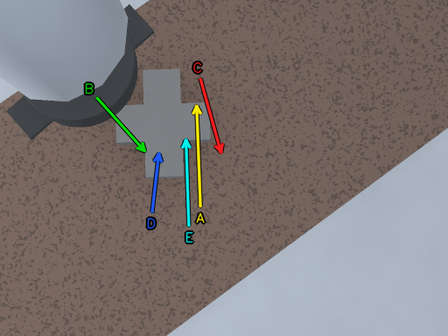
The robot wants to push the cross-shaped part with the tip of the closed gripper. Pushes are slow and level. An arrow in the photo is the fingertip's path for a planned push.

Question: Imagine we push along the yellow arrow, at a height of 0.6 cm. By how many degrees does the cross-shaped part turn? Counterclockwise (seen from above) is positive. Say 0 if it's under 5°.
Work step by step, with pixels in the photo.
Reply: The push goes from (200, 206) to (196, 106).
In the photo, it goes mostly up.
The center of mass is at (163, 123).
The push's line passes right of the center of mass.
Pushing up, right of the center of mass, turns it counterclockwise.
Answer: 37
